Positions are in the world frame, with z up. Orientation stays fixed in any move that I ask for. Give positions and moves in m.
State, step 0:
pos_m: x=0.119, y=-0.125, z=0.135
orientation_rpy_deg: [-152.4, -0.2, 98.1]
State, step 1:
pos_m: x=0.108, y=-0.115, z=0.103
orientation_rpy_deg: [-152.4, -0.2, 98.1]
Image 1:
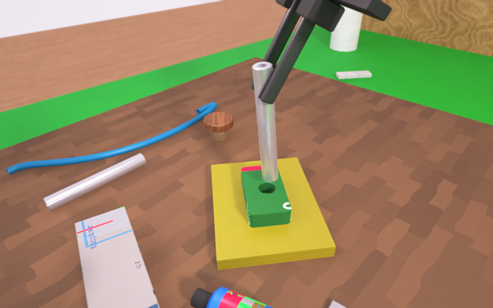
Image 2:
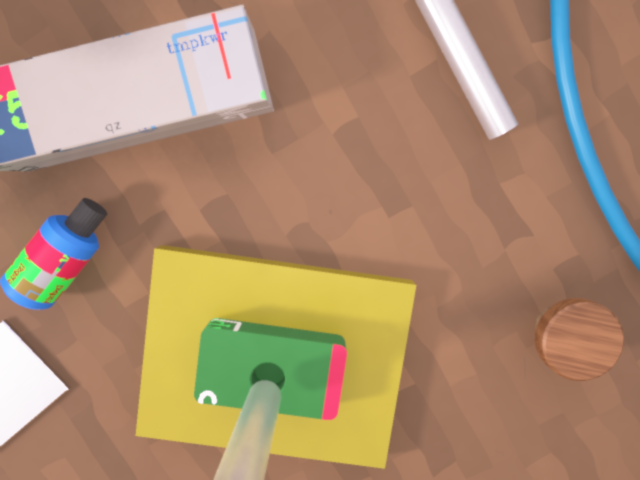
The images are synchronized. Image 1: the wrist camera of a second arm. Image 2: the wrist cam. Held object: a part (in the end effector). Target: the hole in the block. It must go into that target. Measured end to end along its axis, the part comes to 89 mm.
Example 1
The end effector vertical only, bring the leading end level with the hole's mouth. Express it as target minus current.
x=0.000, y=0.000, z=-0.010
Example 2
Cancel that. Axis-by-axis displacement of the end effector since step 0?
x=-0.011, y=0.010, z=-0.032
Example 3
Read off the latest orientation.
[-152.4, -0.2, 98.1]
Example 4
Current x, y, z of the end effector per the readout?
x=0.108, y=-0.115, z=0.103
